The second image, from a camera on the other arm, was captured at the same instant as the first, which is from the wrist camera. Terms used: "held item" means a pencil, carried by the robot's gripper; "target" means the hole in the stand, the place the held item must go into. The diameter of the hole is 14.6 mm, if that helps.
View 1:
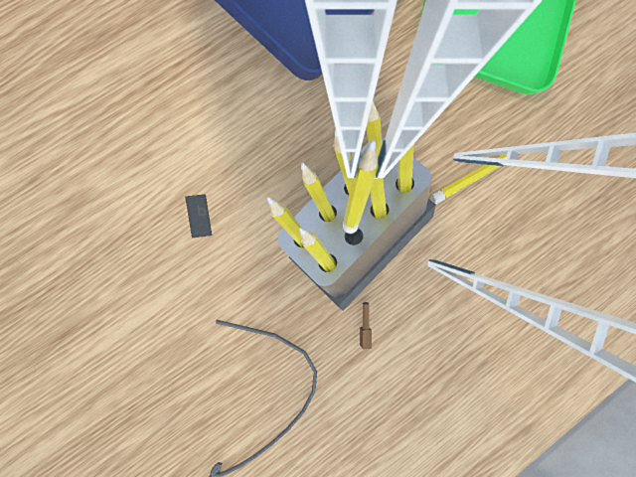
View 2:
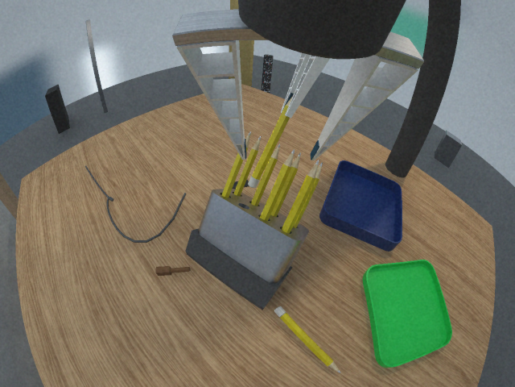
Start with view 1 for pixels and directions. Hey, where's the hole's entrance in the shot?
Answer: (353, 236)
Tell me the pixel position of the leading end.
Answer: (350, 226)
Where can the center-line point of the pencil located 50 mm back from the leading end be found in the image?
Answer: (357, 200)
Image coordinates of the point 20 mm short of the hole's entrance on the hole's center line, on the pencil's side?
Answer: (350, 228)
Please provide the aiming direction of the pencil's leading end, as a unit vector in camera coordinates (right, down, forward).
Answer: [0.00, 0.27, 0.96]
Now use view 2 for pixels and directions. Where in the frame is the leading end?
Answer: (251, 185)
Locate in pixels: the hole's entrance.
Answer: (244, 206)
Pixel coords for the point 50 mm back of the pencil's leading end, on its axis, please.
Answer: (270, 147)
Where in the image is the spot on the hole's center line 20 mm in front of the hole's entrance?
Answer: (250, 190)
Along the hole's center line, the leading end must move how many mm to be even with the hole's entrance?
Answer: 26.2 mm
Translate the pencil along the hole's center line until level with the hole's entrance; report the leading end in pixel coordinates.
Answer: (243, 206)
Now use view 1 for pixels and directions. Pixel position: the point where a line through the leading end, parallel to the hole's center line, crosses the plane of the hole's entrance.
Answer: (354, 237)
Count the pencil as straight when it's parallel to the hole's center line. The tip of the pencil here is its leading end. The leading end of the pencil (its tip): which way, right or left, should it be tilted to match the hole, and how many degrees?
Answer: Right, 11°
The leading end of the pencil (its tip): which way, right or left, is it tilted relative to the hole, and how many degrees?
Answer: Left, 11°
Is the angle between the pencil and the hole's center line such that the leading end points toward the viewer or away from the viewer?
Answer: away
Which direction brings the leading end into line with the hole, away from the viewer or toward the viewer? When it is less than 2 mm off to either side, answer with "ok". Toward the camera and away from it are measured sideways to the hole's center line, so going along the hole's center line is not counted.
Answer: ok
